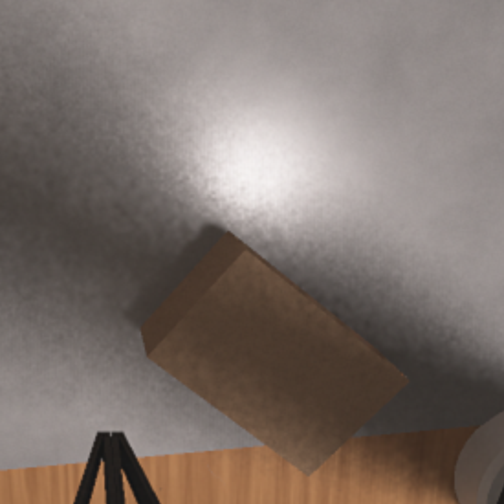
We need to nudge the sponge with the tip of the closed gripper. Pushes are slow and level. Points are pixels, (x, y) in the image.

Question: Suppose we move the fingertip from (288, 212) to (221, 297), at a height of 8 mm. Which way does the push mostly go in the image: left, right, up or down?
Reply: down

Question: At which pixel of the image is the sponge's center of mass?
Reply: (268, 353)

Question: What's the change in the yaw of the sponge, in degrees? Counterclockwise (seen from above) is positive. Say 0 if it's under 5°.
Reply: 24
